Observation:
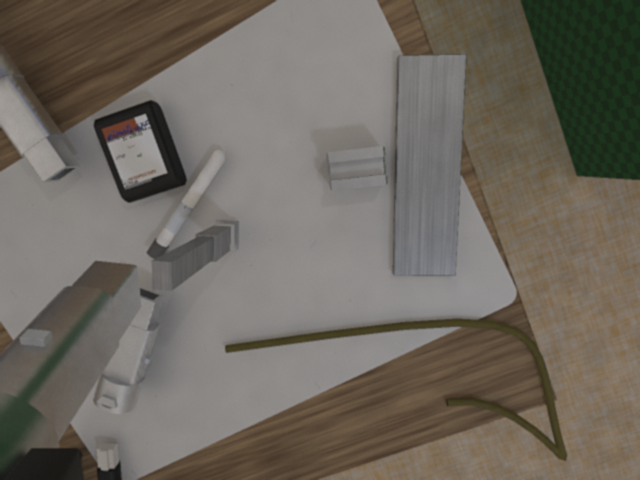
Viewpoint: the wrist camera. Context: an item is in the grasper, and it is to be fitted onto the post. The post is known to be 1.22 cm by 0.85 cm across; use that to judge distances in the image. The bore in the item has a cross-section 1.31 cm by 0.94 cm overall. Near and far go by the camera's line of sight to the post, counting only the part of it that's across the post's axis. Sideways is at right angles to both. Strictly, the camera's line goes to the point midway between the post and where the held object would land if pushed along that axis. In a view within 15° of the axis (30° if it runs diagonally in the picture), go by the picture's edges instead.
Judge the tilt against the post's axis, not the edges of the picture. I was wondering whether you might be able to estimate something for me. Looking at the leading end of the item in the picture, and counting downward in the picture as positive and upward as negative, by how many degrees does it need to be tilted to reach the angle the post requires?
+16°
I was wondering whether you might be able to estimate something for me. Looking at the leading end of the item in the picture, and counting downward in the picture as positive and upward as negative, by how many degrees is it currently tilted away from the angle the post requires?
-16°
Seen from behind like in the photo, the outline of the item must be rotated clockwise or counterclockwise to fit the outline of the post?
counterclockwise
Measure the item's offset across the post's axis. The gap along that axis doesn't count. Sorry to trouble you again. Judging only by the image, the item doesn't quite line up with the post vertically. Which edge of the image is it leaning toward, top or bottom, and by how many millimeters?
Top, 5 mm
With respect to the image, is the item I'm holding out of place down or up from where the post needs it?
up
